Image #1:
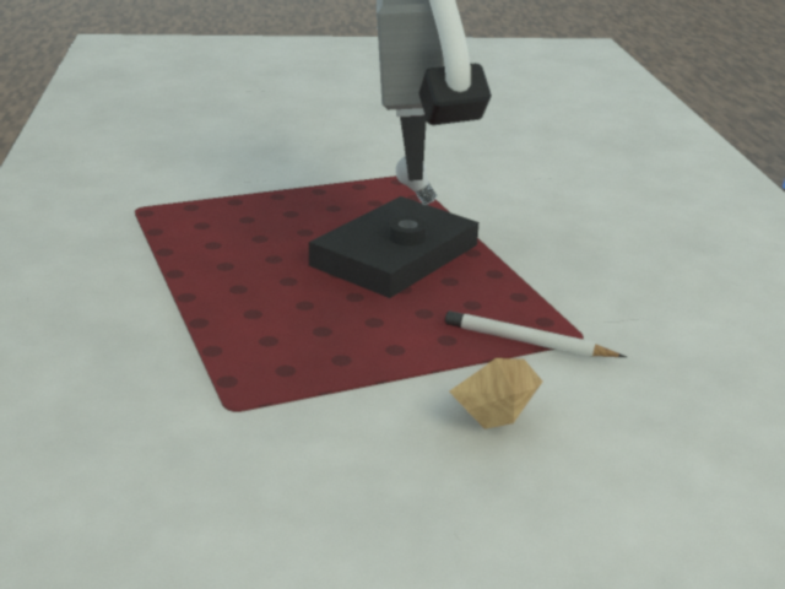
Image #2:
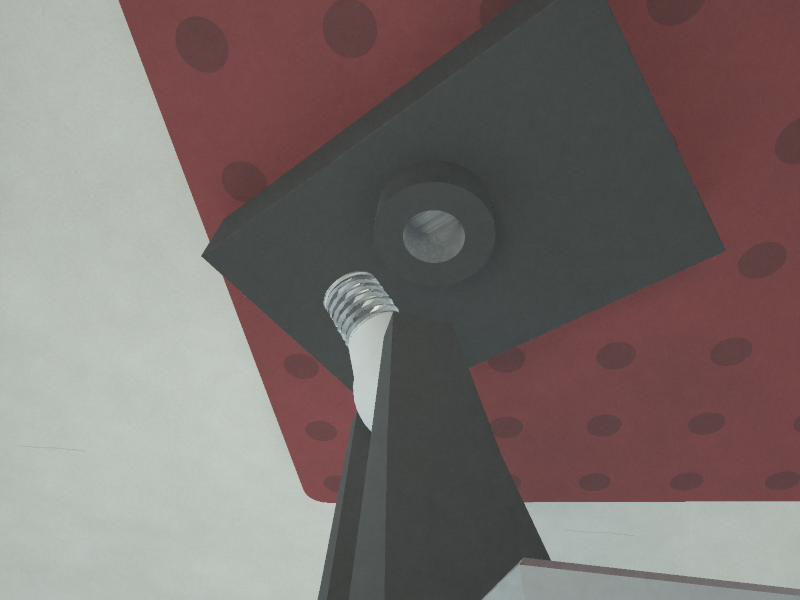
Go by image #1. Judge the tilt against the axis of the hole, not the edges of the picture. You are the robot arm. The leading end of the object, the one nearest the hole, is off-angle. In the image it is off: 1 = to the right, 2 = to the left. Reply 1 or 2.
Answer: 1
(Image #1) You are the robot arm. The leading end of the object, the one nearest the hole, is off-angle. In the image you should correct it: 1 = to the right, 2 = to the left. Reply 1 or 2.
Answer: 2
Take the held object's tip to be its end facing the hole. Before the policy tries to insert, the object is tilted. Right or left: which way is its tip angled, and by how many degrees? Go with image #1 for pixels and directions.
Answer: Right, 35 degrees
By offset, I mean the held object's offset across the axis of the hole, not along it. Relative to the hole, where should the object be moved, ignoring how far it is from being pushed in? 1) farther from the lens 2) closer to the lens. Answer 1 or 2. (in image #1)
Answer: 2
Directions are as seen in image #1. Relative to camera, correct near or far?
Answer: Near
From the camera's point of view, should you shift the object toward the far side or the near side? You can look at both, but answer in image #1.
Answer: The near side
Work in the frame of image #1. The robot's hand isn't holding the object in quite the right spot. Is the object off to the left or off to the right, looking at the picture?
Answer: It's off to the right.
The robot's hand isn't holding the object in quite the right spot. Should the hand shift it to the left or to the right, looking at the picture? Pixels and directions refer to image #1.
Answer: It should shift it to the left.
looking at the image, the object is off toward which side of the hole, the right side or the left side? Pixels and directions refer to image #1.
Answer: the right side
